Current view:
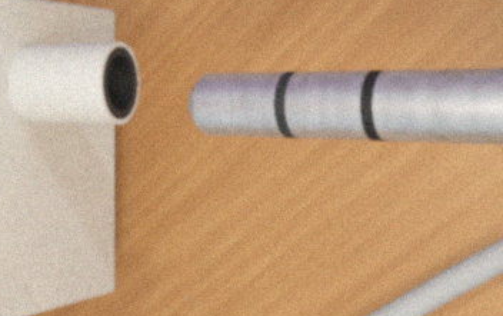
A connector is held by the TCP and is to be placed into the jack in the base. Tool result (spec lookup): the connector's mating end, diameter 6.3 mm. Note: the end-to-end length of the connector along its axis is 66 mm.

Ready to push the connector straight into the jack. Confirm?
No. Tilt the connector's rear end 5° away from the camera, pivoting on its tip. Shift the connector 2.3 mm up in the image and 9.2 mm away from the camera. Then guide it straight in.
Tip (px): (199, 103)
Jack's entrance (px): (120, 82)
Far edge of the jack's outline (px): (133, 83)
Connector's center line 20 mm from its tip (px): (417, 105)
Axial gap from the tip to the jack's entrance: 13.2 mm
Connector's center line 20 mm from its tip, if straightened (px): (423, 105)
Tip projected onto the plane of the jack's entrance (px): (82, 103)
